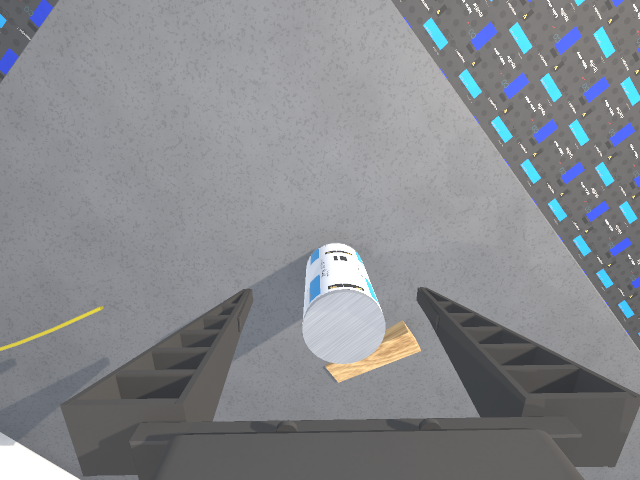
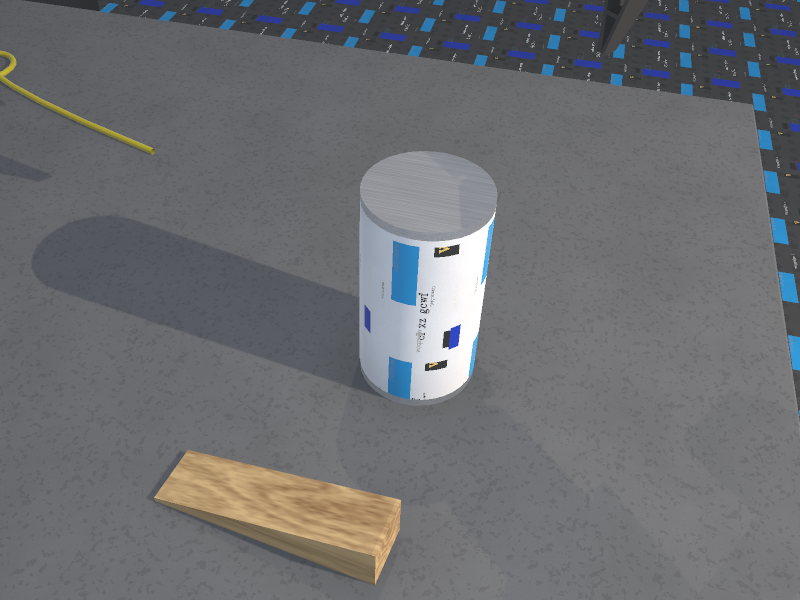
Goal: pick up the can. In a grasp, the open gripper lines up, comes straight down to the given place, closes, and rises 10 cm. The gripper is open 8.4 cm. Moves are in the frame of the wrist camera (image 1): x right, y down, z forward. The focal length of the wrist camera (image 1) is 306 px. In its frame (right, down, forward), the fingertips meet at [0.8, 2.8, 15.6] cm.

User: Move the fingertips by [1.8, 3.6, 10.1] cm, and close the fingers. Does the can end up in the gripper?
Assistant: Yes

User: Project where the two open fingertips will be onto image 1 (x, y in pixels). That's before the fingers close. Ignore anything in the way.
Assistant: [300, 315] and [399, 314]

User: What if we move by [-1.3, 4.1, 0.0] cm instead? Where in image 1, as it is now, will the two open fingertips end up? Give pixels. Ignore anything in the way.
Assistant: [227, 375] and [391, 372]

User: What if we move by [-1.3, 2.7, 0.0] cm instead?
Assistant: [227, 347] and [391, 345]

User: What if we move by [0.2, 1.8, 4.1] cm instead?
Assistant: [270, 311] and [400, 310]
